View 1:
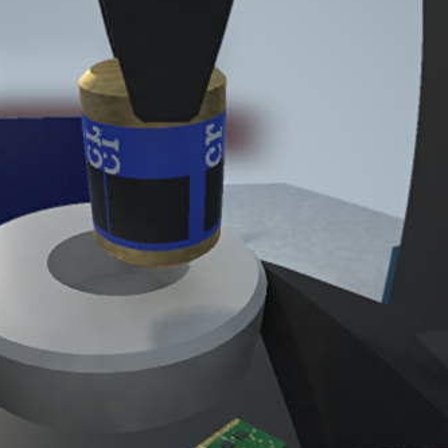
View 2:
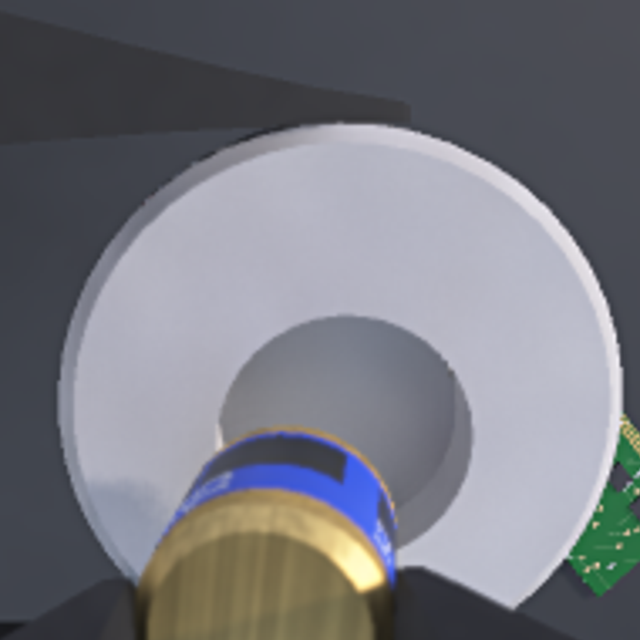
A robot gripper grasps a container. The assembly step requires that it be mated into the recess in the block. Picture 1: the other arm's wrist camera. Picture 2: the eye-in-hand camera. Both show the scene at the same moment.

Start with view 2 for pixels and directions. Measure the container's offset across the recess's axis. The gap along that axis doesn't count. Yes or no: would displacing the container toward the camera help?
Yes

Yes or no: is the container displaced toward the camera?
No

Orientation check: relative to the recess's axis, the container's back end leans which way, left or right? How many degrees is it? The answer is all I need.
Left, 6 degrees

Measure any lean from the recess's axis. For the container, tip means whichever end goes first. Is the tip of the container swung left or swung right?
It's swung right.

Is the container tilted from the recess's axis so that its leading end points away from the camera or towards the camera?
Away

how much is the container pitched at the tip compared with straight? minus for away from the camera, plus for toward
-4°

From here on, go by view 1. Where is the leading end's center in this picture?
(157, 237)

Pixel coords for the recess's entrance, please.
(119, 257)

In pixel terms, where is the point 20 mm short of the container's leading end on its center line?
(155, 144)

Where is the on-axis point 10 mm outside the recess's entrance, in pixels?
(118, 215)

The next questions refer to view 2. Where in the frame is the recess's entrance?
(346, 442)

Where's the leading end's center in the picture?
(290, 524)

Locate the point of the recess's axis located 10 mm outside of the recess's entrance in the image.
(352, 466)

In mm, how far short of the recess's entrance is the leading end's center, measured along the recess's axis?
8 mm

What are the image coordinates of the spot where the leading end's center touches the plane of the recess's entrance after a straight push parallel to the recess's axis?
(288, 501)

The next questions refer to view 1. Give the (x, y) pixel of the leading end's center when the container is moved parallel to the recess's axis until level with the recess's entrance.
(156, 272)

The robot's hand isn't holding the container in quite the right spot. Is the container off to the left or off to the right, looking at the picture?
It's off to the right.

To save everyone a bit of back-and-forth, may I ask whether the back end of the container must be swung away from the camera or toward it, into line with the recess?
Away

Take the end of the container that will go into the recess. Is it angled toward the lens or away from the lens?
Away from the lens
